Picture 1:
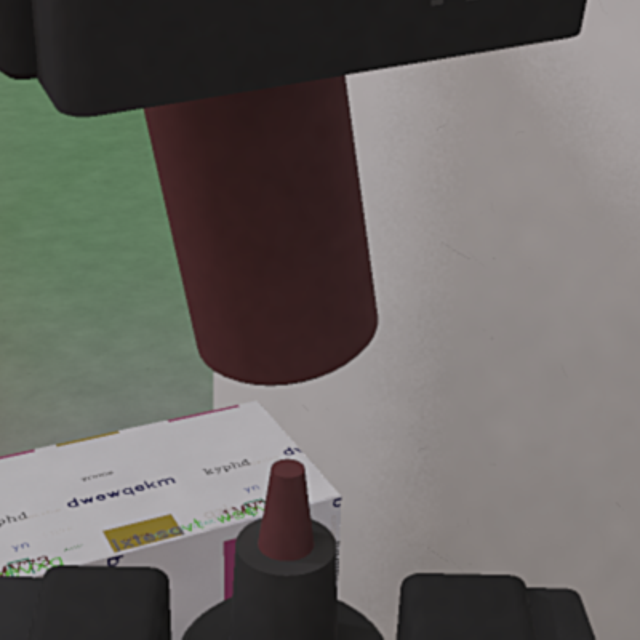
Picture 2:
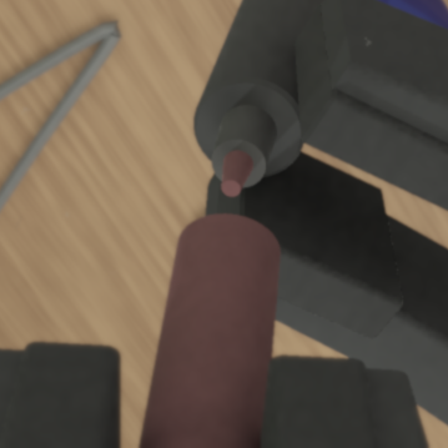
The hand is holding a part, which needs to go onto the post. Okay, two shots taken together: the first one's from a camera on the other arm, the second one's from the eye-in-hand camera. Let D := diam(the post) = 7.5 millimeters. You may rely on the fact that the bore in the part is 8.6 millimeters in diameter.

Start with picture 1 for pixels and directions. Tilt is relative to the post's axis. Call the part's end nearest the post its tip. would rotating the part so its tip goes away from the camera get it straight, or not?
no

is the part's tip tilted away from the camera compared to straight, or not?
yes

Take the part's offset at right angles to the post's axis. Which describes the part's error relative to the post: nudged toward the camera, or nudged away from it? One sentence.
It's nudged toward the camera.

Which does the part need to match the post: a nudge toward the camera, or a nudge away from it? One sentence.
It needs a nudge away from the camera.

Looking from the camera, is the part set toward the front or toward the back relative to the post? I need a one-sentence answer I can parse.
It is set toward the front.

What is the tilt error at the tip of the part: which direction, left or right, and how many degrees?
Right, 10°

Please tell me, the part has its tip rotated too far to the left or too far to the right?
Too far to the right.

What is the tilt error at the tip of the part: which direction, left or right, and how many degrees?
Right, 10°
